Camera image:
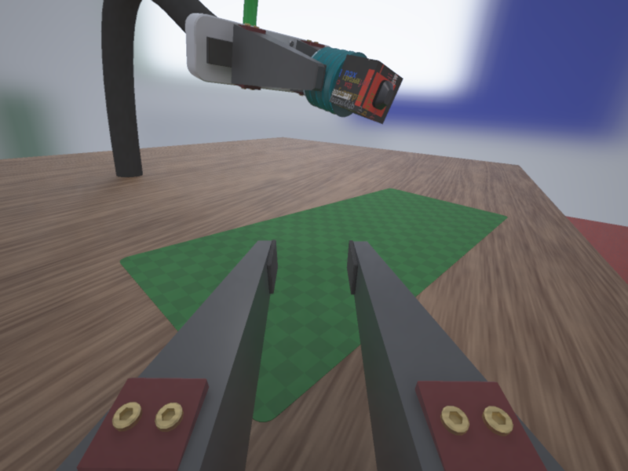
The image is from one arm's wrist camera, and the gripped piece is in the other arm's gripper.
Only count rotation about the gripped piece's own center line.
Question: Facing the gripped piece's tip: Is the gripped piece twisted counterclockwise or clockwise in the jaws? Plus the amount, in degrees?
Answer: 13.4 deg clockwise
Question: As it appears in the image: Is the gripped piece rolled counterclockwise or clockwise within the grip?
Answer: Clockwise
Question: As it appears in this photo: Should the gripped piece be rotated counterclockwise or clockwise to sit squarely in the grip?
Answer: Counterclockwise
